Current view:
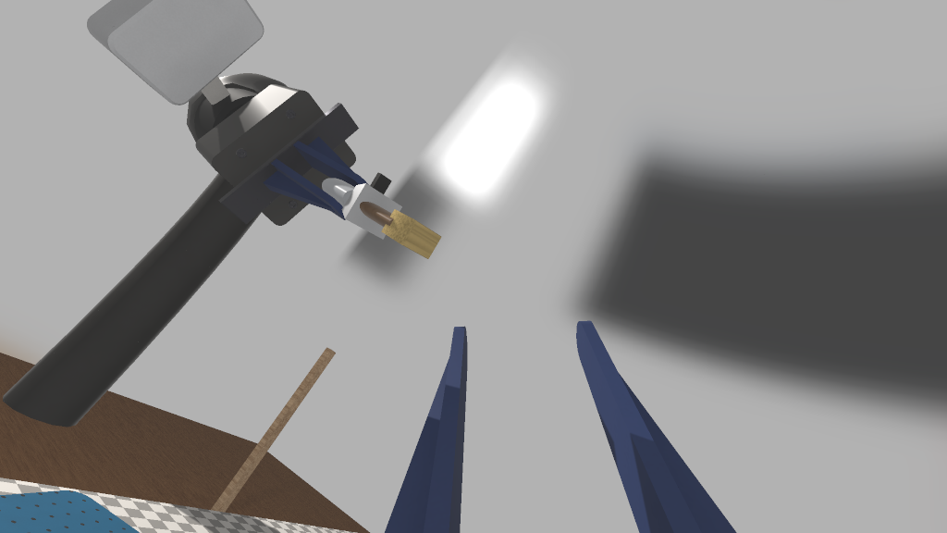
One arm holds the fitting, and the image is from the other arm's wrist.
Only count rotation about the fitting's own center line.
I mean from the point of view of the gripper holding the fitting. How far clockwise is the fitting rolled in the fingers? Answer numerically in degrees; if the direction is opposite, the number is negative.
18
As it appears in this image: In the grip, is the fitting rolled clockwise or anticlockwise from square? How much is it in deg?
18 deg anticlockwise
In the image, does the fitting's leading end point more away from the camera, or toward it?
toward
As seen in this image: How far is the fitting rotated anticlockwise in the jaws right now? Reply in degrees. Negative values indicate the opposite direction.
18
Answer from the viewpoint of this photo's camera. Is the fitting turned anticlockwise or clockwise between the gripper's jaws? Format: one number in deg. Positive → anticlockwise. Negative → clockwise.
18
